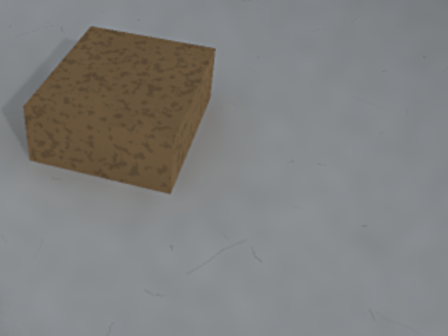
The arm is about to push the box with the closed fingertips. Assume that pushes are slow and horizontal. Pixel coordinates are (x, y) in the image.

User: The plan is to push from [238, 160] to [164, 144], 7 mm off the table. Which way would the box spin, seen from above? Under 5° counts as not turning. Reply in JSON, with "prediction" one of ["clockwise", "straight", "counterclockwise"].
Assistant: {"prediction": "clockwise"}
